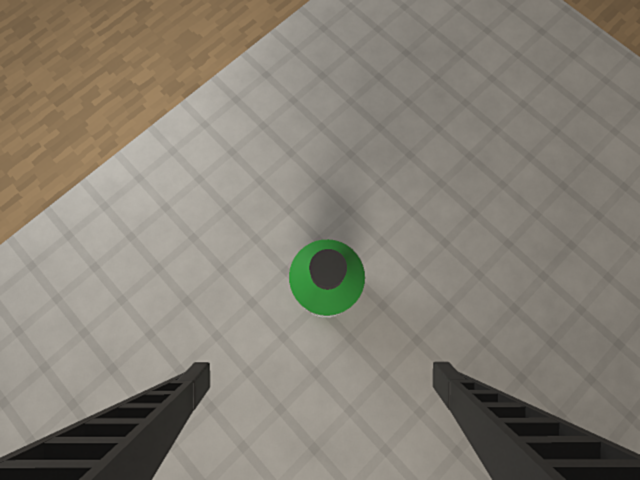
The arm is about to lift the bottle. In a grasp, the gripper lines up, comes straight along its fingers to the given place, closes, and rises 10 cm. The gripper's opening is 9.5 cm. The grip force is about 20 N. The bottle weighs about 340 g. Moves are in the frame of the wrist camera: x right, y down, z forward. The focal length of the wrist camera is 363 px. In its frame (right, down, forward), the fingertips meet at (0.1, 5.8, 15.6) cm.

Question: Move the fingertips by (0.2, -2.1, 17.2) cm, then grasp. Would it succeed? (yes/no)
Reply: yes

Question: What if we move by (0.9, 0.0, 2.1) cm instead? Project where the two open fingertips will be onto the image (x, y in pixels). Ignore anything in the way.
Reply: (242, 358) and (437, 358)

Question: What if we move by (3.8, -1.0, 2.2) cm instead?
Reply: (302, 337) and (496, 336)

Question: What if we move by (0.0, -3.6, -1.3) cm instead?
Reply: (200, 295) and (442, 294)
